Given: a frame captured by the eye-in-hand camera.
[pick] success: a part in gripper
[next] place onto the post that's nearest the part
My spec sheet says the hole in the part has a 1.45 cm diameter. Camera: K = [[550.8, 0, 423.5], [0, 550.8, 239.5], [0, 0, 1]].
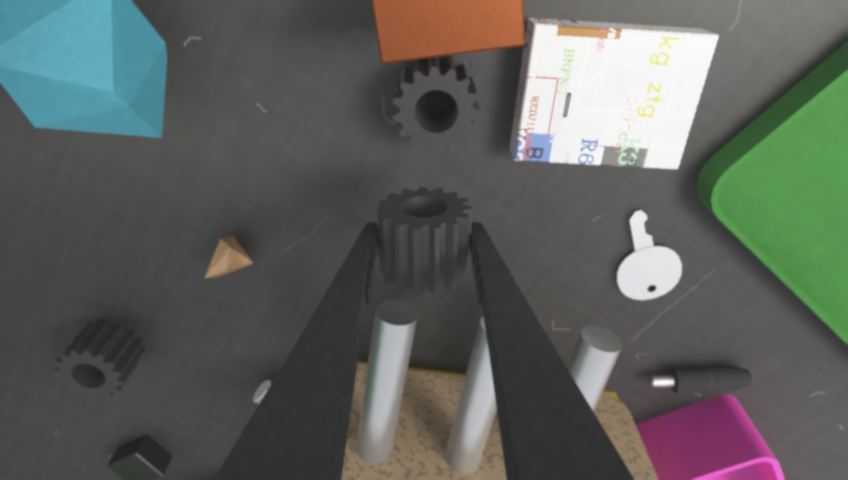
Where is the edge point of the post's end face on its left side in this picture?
(376, 308)
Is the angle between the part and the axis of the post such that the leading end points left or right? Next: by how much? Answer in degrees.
9° right
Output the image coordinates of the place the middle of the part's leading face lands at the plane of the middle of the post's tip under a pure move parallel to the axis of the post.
(417, 304)
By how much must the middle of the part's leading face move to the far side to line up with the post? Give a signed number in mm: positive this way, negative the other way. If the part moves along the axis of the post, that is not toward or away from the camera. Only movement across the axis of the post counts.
-6
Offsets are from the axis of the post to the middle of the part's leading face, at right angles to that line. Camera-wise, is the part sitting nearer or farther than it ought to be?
farther
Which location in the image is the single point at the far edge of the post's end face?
(399, 300)
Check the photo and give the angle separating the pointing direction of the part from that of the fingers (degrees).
90
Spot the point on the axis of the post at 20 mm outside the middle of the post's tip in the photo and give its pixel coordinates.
(405, 260)
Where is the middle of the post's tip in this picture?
(396, 312)
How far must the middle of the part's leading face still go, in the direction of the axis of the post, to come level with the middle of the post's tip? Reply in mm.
14 mm
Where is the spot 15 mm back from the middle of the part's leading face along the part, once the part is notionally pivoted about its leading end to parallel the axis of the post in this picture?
(432, 229)
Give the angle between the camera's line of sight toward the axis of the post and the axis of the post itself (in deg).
53
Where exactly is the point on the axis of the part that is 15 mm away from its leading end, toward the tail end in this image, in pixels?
(424, 228)
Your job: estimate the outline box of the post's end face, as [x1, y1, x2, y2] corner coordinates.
[375, 299, 417, 325]
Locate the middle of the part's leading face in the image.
(424, 269)
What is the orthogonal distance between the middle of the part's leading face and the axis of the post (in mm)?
9
